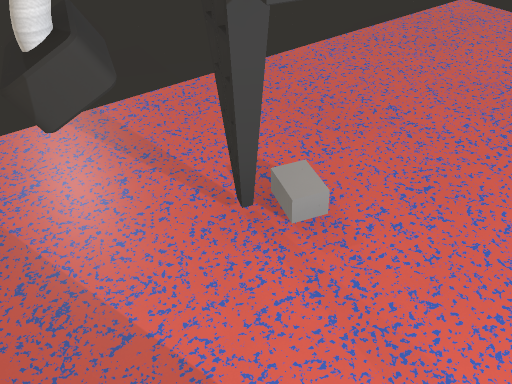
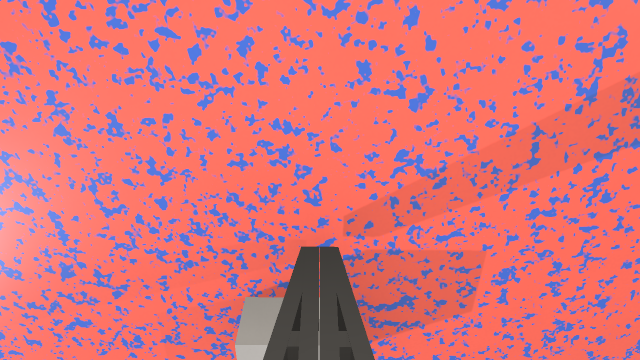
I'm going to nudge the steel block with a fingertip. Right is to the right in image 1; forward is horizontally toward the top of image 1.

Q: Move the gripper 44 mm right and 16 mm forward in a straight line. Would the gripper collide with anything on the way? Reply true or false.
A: true
